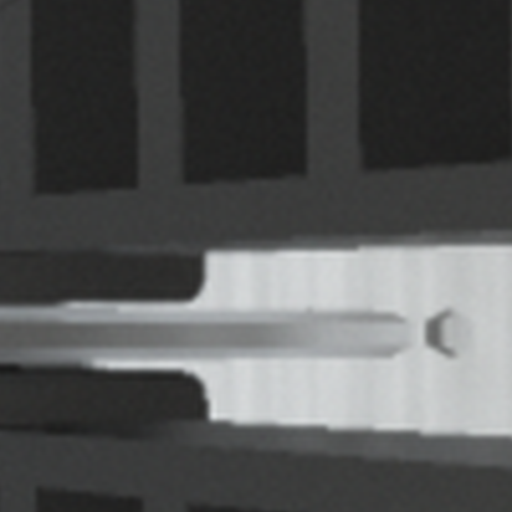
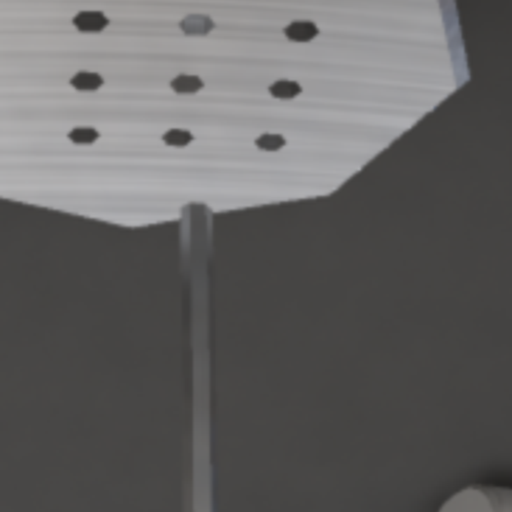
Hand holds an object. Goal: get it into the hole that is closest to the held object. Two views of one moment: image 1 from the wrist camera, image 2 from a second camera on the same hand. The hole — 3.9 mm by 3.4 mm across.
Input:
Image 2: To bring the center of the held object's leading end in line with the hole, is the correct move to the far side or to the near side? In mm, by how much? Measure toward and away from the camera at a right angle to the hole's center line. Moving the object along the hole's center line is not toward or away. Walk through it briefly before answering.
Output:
Image 2: tip at (196, 206), hole at (186, 84)
Image 1: tip at (393, 334), hole at (450, 333)
Let g be the gap along the axis, d the offset away from image 2's camera, and s the offset to the right in image 2
s ≈ 0.1 mm
In image 2 it looks 12.7 mm out along the axis: 0.78 g + 0.62 d = 12.7
In image 1 it looks 3.5 mm out along the axis: 0.28 g + 0.96 d - 0.1 s = 3.5
Solving: g = 17.4 mm, d = -1.4 mm
So: Far side, 1.4 mm
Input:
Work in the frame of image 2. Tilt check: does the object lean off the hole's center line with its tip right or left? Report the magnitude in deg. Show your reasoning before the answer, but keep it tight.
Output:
Tip at (196, 206)
30 mm back along its center line: (200, 492)
If it were straight, that would be at (210, 477)
The difference has a component of 10.9 px left
At about 10.57 px/mm, that's 10.9 / 10.57 = 1.0 mm
Its tail end leans asin(1.0 / 30) = 2° that way, so its tip points right
So: Right, 2°
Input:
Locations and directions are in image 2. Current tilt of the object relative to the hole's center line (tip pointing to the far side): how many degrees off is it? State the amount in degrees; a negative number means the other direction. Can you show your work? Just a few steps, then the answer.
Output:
Tip at (196, 206)
30 mm back along its center line: (200, 492)
If it were straight, that would be at (210, 477)
The difference has a component of 19.4 px to the far side
At about 3.82 px/mm, that's 19.4 / 3.82 = 5.1 mm
Its tail end leans asin(5.1 / 30) = 10° that way, so its tip points to the near side
So: -10
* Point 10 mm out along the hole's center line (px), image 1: (406, 334)
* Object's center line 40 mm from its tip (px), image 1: (51, 334)
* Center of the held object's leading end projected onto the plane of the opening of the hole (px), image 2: (187, 76)
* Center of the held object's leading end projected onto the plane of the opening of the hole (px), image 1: (469, 331)
